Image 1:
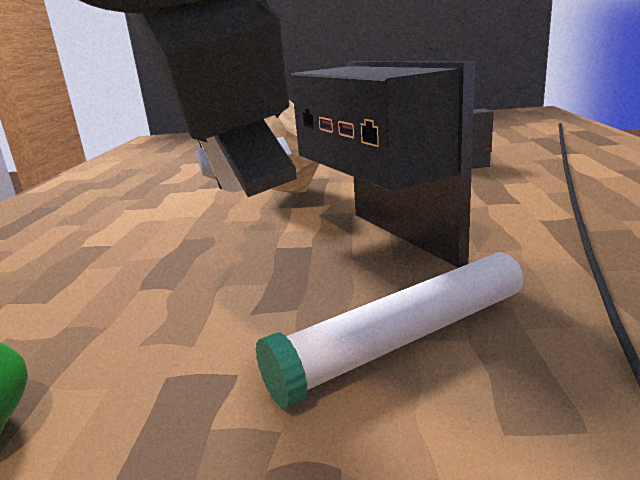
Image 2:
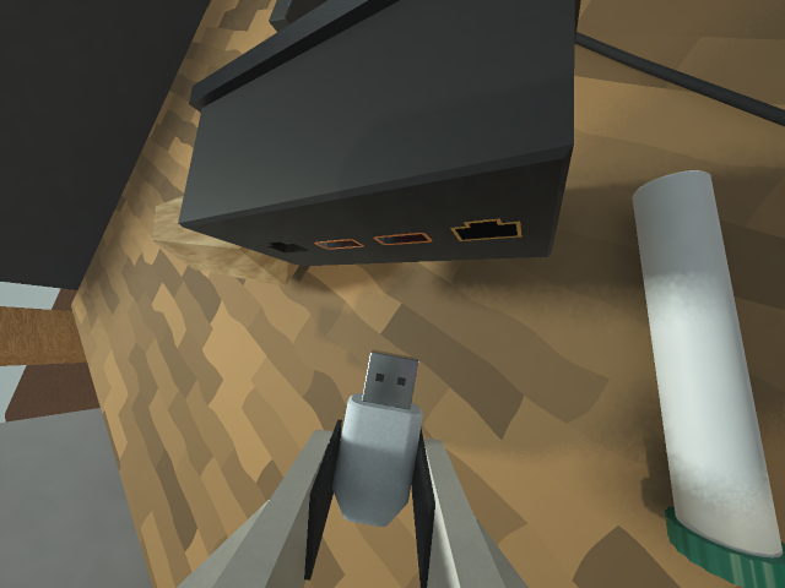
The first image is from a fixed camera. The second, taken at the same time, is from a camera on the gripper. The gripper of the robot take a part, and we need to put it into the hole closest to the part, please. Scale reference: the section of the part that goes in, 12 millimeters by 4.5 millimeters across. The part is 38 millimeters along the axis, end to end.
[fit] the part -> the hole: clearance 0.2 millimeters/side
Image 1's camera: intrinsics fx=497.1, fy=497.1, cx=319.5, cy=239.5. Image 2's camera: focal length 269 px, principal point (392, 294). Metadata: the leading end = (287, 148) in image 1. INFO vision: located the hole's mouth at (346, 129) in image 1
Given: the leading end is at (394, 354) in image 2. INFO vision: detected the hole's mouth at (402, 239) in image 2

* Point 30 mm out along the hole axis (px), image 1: (285, 140)
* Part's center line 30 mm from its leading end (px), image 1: (219, 160)
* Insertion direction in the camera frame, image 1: [0.89, -0.24, 0.39]
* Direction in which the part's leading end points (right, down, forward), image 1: [0.93, -0.21, 0.30]
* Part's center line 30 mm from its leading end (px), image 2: (372, 478)
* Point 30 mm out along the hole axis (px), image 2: (391, 362)
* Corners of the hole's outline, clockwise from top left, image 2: (376, 237), (422, 233), (429, 240), (385, 244)
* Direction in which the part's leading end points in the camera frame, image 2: [0.18, -0.98, 0.08]
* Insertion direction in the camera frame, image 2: [0.09, -0.99, 0.13]
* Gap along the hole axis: 28.6 mm
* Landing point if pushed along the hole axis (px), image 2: (404, 245)
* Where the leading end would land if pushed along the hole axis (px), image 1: (345, 138)
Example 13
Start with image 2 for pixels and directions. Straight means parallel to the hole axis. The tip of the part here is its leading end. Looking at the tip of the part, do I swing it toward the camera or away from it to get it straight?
Away
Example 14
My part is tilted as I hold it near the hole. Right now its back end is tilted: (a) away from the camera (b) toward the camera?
a
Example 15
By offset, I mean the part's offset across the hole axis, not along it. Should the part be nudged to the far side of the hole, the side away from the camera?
No
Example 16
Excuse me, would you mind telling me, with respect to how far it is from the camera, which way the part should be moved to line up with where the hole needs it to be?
Nearer the camera
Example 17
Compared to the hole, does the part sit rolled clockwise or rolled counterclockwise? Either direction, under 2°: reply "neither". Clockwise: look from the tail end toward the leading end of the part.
Clockwise
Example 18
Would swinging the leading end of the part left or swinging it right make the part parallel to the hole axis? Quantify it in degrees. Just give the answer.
Left, 5°
